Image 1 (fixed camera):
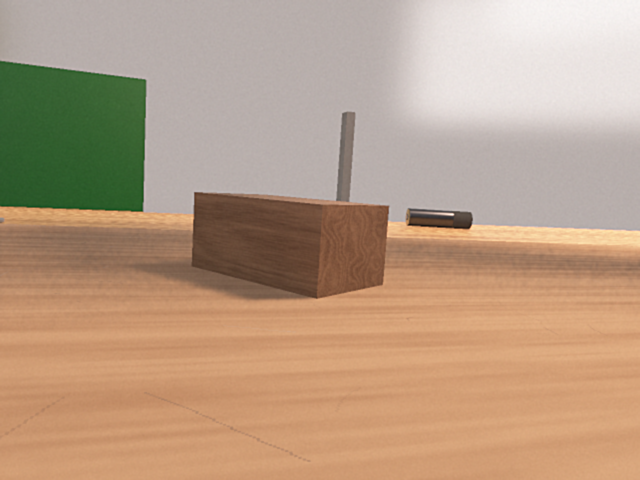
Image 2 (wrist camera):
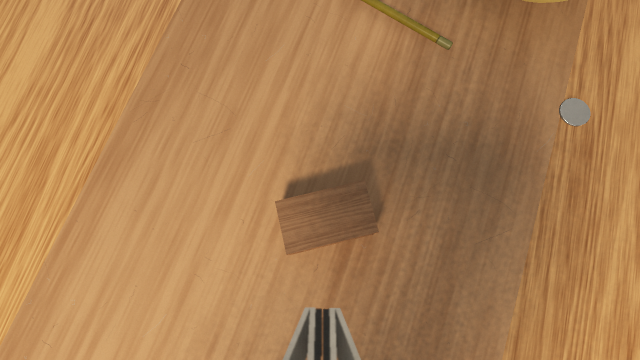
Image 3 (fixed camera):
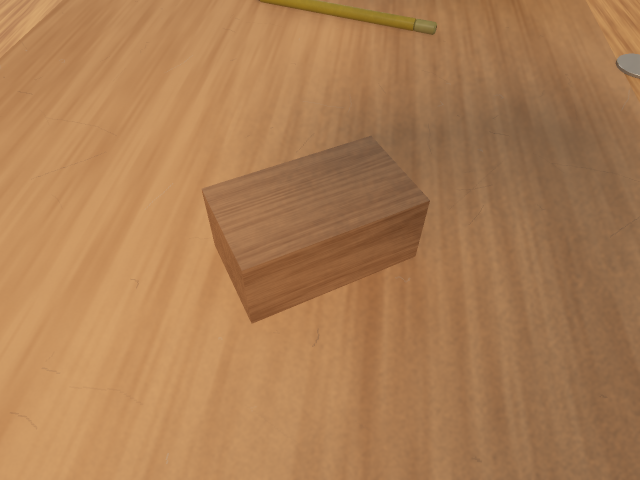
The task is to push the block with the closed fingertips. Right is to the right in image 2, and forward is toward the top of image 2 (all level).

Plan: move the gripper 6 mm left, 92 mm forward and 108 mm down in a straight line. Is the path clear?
Yes
